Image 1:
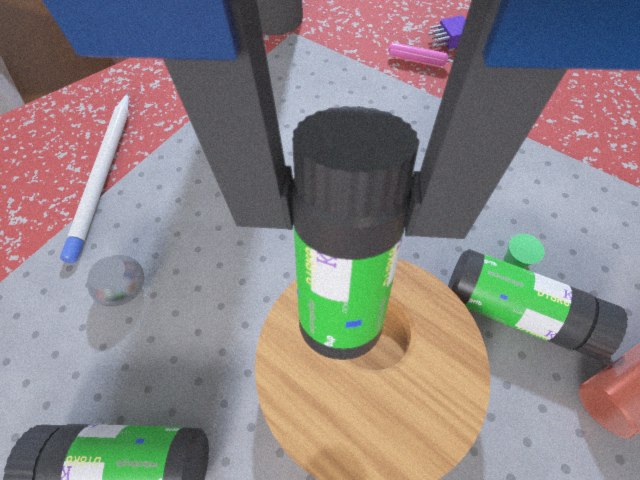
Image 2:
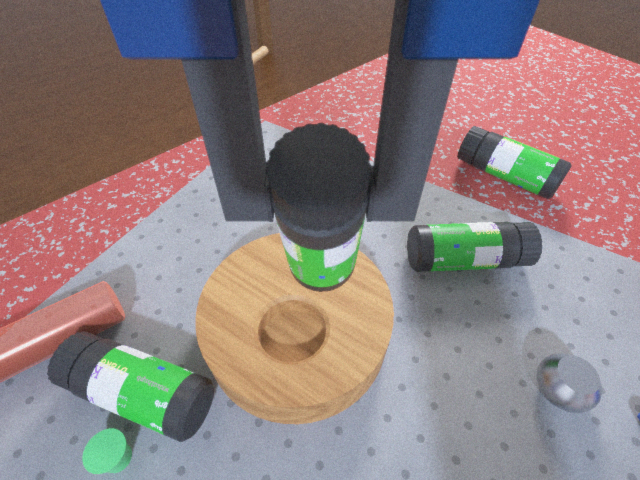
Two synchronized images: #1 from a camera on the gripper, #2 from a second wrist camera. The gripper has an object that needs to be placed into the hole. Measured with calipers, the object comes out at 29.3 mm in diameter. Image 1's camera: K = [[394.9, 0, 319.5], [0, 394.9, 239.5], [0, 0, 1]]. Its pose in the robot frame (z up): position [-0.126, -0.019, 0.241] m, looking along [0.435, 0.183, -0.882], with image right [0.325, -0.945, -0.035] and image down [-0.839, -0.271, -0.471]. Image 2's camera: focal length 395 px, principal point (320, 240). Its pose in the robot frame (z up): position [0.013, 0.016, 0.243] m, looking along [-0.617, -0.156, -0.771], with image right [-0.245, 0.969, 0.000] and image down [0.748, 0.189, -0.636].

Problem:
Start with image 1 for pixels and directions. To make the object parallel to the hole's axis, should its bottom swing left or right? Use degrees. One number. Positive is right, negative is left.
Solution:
+2
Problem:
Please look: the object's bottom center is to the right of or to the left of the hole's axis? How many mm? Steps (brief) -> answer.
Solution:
Bottom at (340, 324), hole at (373, 330)
Gap along the axis ≈ 42.5 mm
Pushed straight in, it lands at (339, 351)
Its miss has a component of 35.2 px left
Scale that way ≈ 2.21 px/mm
Offset = 35.2 / 2.21 = 15.9 mm
Answer: left, 15.9 mm
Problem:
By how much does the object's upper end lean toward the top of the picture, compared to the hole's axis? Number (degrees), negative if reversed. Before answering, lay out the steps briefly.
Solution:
Bottom at (340, 324)
50 mm back along its center line: (348, 220)
If it were straight, that would be at (342, 266)
The difference has a component of 50.3 px toward the top of the picture
At about 3.49 px/mm, that's 50.3 / 3.49 = 14.4 mm
Its upper end leans asin(14.4 / 50) = 17° that way, so its bottom points toward the bottom of the picture
Answer: +17
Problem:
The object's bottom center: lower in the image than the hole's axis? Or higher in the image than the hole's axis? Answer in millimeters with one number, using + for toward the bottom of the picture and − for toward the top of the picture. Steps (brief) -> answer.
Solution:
Bottom at (340, 324), hole at (373, 330)
Gap along the axis ≈ 42.5 mm
Pushed straight in, it lands at (339, 351)
Its miss has a component of 20.7 px toward the bottom of the picture
Scale that way ≈ 2.21 px/mm
Offset = 20.7 / 2.21 = 9.4 mm
Answer: +9.4
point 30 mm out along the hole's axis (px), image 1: (380, 309)
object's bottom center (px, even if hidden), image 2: (322, 260)
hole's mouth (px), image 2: (291, 327)
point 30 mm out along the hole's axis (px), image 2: (288, 296)
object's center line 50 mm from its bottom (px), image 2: (320, 208)
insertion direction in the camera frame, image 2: [0.00, 0.64, 0.77]
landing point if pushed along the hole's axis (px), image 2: (321, 309)
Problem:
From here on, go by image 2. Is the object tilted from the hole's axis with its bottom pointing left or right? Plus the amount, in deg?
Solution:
right, 2°
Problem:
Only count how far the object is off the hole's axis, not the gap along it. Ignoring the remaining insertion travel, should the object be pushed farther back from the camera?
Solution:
No.
